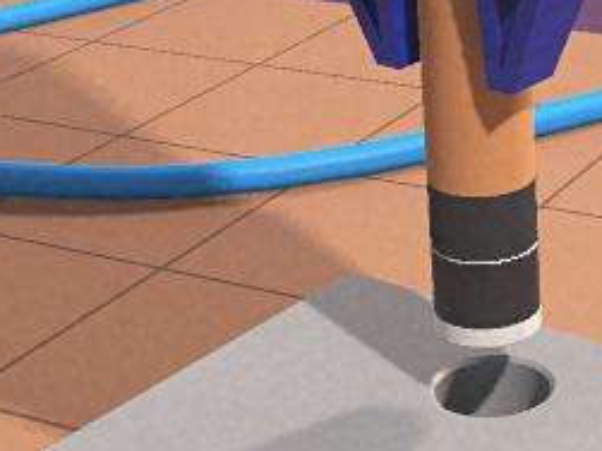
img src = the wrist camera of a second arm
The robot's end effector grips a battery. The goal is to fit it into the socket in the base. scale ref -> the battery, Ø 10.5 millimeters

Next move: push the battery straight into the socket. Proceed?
Yes. It's lined up and straight, so guide it straight in.
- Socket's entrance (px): [492, 385]
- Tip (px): [488, 325]
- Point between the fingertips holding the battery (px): [463, 70]
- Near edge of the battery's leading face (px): [489, 349]
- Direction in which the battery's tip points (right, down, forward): [0.04, 0.97, 0.23]
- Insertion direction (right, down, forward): [0.04, 0.97, 0.22]
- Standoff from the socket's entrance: 6.6 mm
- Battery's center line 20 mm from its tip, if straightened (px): [479, 133]
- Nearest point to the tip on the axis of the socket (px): [489, 324]
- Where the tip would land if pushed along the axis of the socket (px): [491, 386]
